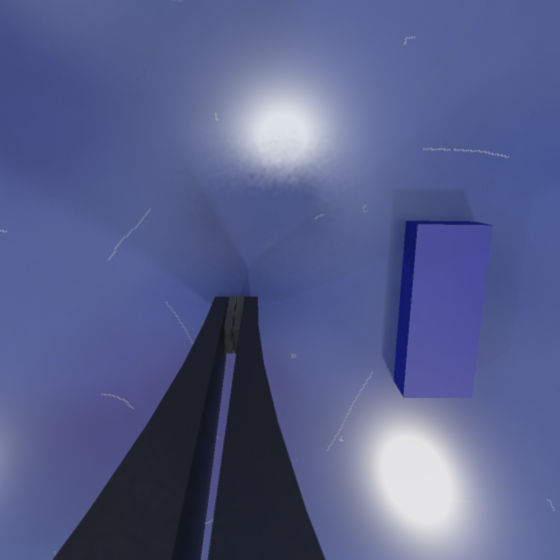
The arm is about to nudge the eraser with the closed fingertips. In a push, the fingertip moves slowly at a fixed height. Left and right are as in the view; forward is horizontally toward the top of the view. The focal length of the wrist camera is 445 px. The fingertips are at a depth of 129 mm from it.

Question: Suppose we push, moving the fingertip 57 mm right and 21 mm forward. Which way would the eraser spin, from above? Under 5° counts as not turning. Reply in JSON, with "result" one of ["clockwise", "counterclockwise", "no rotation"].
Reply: {"result": "clockwise"}
